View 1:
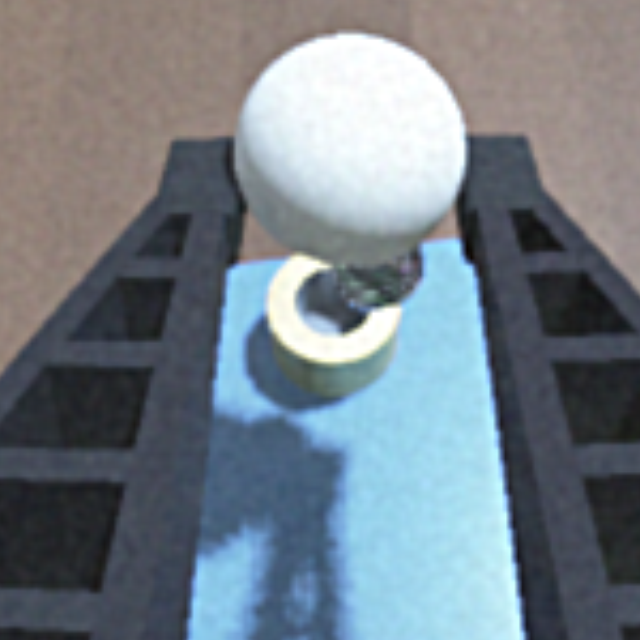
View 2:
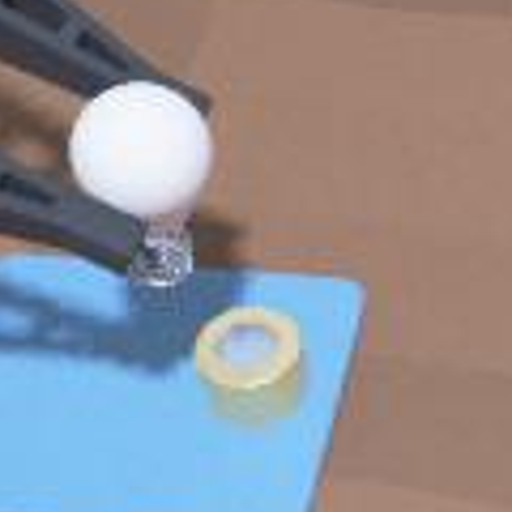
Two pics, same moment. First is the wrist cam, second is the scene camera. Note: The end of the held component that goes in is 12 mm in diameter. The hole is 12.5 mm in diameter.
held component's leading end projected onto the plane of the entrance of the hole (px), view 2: (187, 361)
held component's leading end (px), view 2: (161, 268)
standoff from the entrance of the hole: 26.7 mm
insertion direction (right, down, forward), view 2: [-0.01, 0.61, 0.79]
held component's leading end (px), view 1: (379, 272)
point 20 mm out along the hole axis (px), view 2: (230, 276)
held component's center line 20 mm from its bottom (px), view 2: (147, 183)
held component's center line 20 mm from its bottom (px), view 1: (358, 186)
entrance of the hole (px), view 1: (333, 301)

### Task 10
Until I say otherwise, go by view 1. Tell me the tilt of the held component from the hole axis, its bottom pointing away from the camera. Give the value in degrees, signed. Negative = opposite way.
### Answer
-1

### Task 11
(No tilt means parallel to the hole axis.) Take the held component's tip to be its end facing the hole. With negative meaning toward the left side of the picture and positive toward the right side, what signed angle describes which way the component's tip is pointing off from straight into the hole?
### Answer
+8°

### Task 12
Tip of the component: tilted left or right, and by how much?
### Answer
Right by 8°

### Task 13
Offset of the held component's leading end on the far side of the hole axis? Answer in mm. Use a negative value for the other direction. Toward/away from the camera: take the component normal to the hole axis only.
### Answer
-9.9

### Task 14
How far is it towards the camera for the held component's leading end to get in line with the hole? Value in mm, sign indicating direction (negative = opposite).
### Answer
-9.9
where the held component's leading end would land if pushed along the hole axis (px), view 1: (377, 359)
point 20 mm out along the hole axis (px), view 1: (331, 234)
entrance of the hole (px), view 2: (247, 345)
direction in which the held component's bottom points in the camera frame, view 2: [-0.05, 0.71, 0.71]
